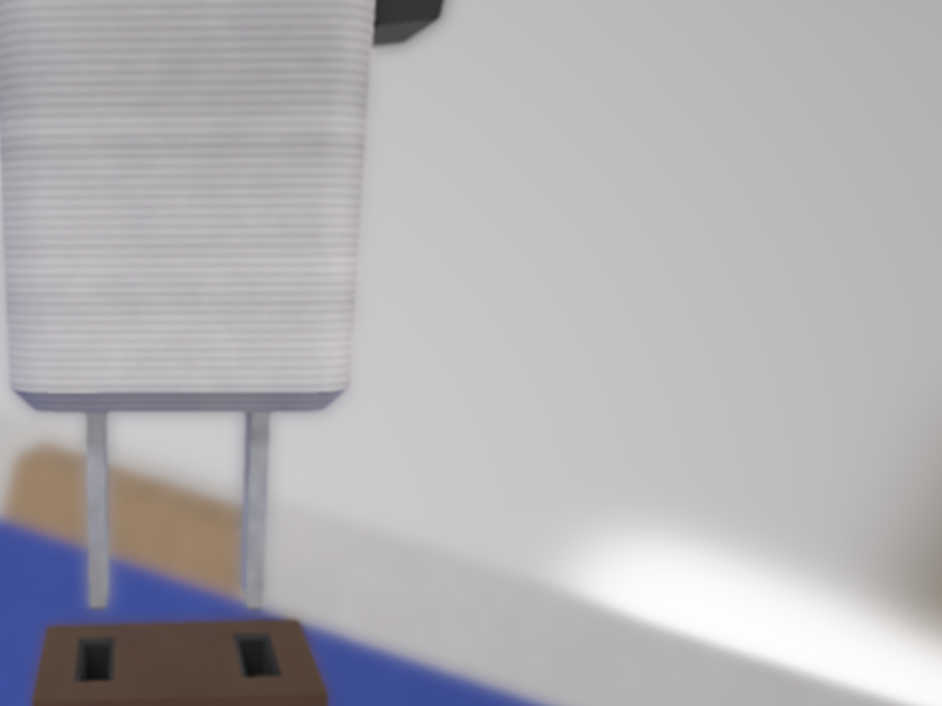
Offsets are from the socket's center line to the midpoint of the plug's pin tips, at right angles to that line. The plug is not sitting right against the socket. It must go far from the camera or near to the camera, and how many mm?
Near to the camera, by 6.2 mm.

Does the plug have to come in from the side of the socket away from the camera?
Yes

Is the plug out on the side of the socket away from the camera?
Yes

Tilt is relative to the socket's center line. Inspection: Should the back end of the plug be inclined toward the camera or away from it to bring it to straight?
The back end should be inclined 4° toward the camera.

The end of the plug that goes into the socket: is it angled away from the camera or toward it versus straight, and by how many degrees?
Toward the camera, 4°
